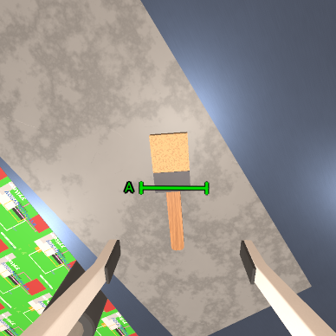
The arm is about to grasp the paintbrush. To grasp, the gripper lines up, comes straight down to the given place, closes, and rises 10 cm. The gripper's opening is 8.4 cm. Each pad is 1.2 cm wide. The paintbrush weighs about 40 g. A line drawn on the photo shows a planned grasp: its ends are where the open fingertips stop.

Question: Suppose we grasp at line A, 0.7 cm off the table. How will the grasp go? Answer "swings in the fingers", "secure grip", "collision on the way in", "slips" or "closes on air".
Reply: secure grip
